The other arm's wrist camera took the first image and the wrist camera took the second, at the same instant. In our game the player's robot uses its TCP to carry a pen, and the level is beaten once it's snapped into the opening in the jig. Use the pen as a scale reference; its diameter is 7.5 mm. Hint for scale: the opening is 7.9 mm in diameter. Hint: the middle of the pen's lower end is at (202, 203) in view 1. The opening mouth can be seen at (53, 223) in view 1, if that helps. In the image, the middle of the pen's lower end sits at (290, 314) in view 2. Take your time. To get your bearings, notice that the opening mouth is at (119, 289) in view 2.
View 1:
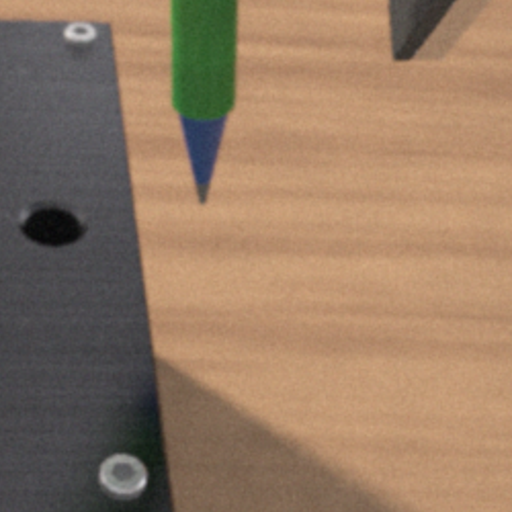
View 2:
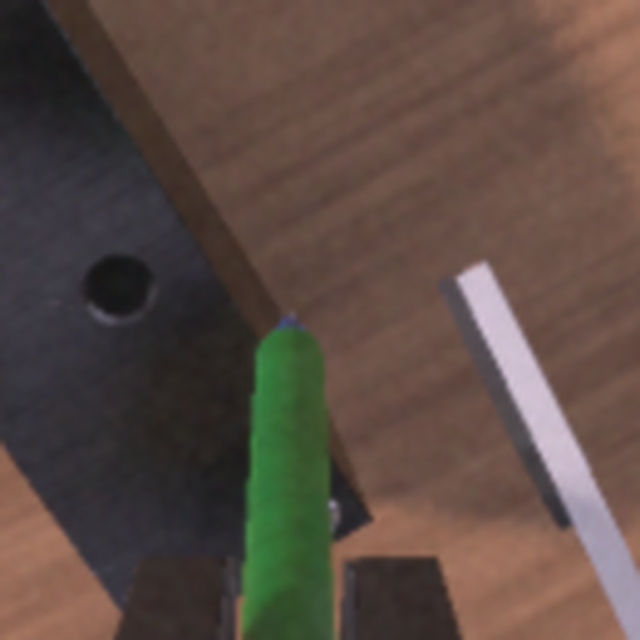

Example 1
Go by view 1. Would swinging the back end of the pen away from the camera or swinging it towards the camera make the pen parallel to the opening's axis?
Towards
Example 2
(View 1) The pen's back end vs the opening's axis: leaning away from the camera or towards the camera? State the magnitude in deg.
Away, 3°
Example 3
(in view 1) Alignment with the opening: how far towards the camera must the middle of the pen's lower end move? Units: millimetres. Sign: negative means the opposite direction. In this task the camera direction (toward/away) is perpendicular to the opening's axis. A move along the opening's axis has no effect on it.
-6.7
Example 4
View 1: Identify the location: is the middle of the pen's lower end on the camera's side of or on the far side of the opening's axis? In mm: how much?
Camera's side, 6.7 mm
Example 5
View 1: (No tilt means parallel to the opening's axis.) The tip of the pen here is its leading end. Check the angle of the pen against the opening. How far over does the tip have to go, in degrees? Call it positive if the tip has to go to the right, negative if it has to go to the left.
-7°
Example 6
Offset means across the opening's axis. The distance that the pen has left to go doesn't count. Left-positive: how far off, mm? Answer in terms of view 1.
-18.8 mm
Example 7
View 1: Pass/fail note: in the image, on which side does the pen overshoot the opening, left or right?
Right
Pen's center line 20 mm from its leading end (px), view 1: (203, 65)
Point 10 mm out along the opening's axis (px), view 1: (57, 166)
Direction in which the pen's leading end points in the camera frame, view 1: [0.05, 0.82, 0.58]
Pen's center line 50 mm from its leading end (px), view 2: (289, 492)
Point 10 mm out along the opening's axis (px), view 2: (122, 316)
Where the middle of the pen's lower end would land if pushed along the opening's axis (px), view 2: (276, 280)
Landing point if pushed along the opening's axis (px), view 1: (189, 276)
